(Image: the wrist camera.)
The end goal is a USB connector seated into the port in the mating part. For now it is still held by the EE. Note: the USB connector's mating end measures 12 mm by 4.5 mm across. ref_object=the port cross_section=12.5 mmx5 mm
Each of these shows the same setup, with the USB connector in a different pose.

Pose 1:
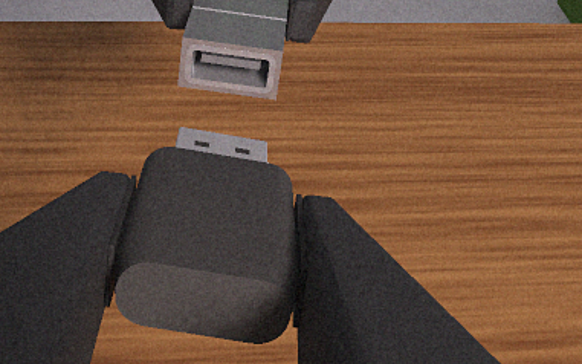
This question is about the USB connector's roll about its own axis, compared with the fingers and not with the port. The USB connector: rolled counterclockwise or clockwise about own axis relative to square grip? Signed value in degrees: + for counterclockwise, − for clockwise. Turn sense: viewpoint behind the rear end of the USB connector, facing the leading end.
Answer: -3.2
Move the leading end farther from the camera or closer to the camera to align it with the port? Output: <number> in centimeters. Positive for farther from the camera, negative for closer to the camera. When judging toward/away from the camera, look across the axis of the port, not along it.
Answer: +0.26
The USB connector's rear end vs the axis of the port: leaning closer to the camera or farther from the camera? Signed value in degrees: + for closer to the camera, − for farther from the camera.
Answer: +9.5
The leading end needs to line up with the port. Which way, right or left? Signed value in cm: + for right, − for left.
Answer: -0.10
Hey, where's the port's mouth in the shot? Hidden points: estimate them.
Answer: (229, 69)

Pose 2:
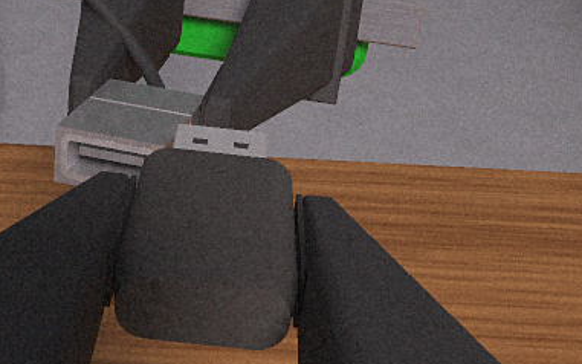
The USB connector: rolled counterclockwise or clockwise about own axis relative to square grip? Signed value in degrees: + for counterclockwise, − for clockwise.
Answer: +0.2
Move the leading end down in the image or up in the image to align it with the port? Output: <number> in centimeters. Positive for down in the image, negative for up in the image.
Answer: +0.57
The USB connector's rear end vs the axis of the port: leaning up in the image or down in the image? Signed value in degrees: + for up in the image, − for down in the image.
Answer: -1.4
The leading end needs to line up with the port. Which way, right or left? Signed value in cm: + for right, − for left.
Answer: -1.72
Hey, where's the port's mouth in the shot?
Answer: (108, 164)

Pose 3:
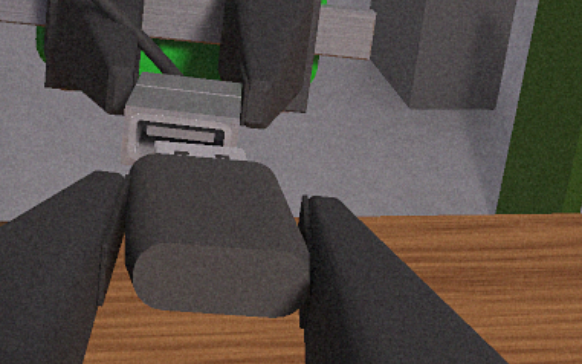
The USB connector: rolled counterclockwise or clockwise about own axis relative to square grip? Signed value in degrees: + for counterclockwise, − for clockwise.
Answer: +0.1
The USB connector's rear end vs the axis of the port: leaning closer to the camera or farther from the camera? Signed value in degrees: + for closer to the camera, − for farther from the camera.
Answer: +2.6
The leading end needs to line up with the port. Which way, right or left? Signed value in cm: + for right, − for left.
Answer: -0.30
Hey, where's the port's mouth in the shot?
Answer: (179, 141)

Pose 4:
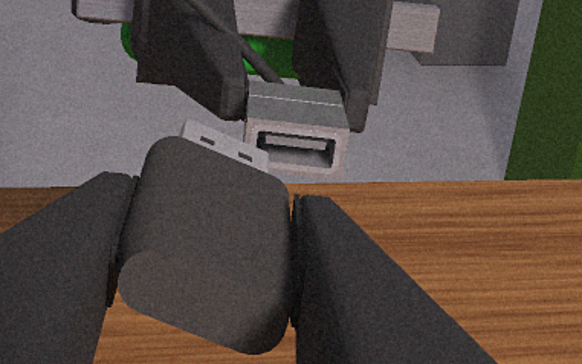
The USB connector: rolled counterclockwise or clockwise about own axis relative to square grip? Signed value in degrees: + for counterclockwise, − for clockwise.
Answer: -17.2
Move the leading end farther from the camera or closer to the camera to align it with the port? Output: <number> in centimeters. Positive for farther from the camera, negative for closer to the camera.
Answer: +0.83
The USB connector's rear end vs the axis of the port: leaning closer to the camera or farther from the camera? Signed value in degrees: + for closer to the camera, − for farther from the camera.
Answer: -1.2
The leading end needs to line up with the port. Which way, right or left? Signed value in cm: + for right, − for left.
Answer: +1.08
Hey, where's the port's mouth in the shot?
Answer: (295, 149)

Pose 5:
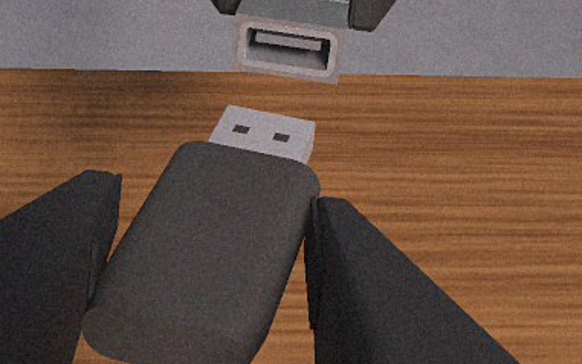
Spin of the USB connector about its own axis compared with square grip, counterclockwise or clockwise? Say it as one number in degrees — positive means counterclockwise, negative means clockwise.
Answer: +2.0
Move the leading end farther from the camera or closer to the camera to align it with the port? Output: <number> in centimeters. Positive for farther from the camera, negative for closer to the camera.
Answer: -0.42
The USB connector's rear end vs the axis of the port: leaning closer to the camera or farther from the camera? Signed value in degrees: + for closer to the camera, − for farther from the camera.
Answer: -8.2
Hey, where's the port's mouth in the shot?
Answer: (287, 49)

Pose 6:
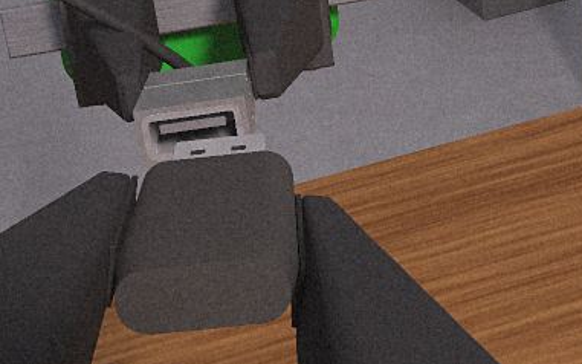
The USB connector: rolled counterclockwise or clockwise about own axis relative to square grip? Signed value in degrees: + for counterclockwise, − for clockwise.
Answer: +13.5
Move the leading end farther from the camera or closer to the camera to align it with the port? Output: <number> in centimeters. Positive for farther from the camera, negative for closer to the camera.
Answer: +0.13
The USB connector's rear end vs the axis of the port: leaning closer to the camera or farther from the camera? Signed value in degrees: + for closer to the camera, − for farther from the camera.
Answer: 0.0
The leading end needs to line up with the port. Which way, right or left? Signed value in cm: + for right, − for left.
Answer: -0.45
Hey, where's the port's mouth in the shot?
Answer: (193, 132)

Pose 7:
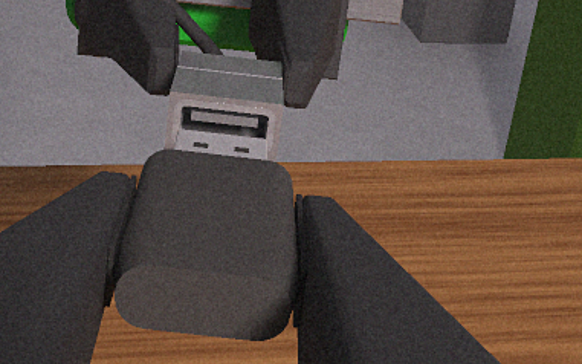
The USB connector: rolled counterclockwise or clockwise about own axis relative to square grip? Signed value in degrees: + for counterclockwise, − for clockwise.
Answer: 0.0
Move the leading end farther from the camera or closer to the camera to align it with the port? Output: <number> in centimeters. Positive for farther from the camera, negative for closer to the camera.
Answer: 0.00
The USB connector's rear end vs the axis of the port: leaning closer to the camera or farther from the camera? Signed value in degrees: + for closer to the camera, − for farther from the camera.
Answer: 0.0
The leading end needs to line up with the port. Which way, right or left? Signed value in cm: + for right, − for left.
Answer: 0.00
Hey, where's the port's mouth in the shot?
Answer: (223, 126)

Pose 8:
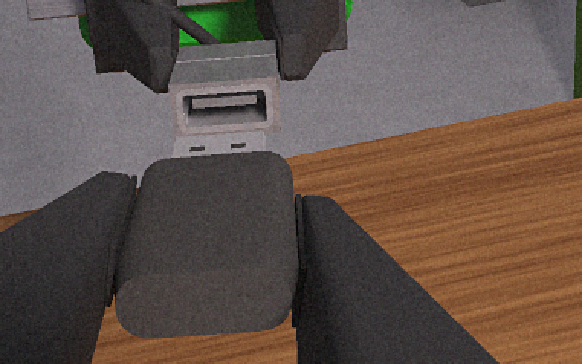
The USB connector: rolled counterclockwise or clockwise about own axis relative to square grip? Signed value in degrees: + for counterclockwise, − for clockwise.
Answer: +11.6
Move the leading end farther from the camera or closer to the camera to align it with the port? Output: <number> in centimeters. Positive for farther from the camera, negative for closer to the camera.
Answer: -0.01
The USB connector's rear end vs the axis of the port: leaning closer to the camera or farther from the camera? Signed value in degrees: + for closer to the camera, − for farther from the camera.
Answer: 0.0
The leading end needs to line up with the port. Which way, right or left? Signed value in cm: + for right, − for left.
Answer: -0.02
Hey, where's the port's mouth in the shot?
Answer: (224, 108)
